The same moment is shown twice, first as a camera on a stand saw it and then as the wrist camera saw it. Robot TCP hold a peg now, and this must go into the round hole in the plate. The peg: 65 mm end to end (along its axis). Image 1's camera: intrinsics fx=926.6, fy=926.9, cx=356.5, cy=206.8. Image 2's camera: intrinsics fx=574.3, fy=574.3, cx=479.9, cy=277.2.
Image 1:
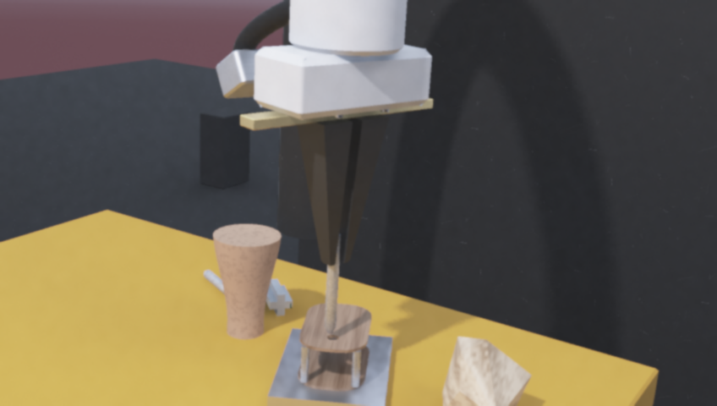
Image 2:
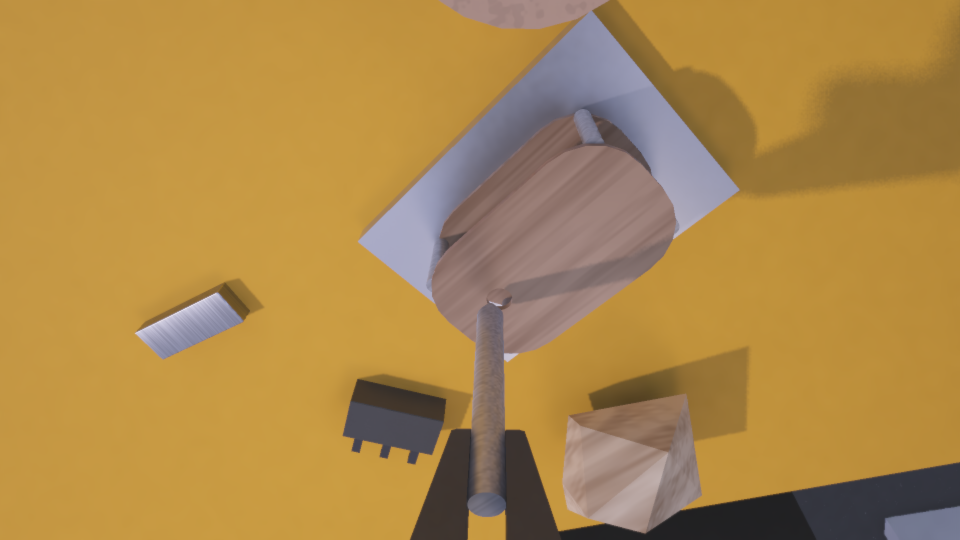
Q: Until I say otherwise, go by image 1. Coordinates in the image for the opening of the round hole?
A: x=332, y=337
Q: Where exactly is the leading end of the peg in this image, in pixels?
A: x=329, y=332
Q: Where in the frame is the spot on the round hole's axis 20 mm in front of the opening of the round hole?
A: x=334, y=308
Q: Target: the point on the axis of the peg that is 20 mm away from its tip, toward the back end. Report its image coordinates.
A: x=331, y=303
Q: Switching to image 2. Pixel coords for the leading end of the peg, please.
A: x=490, y=306
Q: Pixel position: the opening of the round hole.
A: x=499, y=299
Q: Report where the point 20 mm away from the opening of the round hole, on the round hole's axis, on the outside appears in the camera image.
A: x=499, y=342
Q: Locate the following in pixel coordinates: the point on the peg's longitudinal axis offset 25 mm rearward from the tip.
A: x=489, y=365
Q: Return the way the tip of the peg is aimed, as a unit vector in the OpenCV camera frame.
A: [0.03, -0.53, 0.85]
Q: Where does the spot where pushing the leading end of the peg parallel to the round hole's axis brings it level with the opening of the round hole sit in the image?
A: x=490, y=299
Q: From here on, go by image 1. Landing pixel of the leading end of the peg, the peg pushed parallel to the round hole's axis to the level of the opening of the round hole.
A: x=329, y=338
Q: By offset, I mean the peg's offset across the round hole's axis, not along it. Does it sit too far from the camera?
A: No.
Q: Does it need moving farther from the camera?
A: Yes.
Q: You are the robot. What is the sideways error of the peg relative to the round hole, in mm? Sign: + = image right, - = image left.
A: -2 mm
